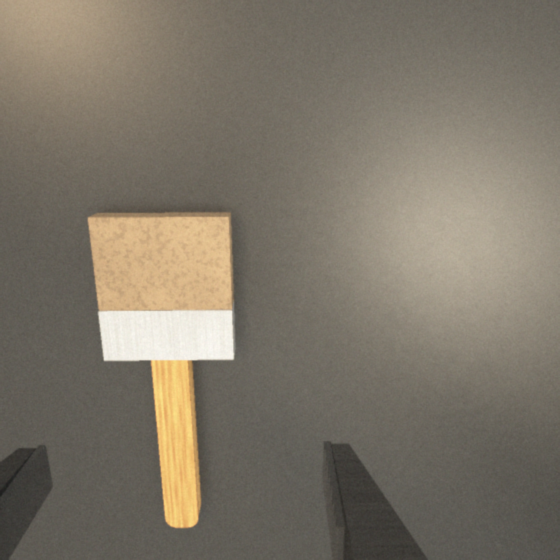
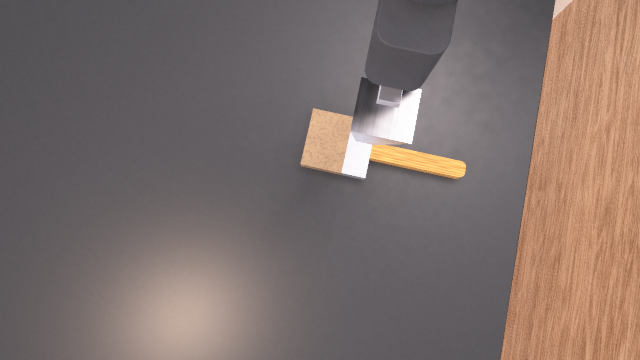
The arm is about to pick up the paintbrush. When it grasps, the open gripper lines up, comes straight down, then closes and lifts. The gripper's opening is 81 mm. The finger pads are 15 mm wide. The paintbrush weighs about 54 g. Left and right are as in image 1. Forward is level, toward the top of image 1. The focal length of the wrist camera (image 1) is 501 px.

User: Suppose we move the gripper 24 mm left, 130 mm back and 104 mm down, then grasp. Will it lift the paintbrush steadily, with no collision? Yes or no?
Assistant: No

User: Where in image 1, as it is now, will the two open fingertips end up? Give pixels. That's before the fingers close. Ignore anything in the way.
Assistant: [116, 538] and [257, 535]
